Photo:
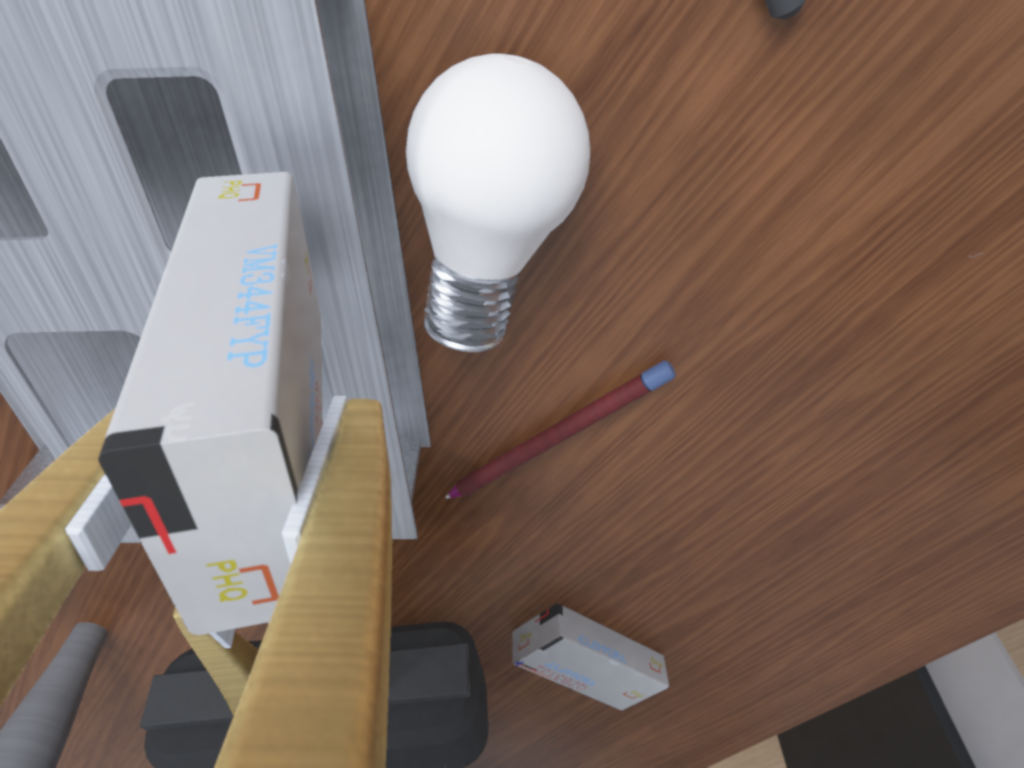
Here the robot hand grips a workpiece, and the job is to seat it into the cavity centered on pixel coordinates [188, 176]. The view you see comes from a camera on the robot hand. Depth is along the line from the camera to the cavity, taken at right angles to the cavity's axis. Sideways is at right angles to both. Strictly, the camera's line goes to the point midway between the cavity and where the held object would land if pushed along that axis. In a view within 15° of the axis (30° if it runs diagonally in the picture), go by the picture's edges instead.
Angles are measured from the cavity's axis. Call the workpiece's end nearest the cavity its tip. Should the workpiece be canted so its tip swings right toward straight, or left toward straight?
Right

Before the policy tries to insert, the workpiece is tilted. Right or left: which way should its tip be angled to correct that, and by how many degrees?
Right, 9.2 degrees

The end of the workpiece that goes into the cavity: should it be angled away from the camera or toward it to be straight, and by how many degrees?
Toward the camera, 10.0°

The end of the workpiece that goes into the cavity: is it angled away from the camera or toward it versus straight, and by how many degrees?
Away from the camera, 10.0°

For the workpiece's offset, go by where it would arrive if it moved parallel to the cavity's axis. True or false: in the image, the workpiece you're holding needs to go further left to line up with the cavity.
True

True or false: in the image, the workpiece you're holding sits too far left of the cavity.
False

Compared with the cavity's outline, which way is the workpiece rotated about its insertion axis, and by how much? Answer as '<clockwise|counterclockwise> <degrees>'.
clockwise 2.5

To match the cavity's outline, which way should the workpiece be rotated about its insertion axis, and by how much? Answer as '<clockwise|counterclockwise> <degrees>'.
counterclockwise 2.5

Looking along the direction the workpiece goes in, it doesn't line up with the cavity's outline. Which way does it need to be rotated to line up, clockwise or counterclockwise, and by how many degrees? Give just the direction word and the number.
counterclockwise 2.5
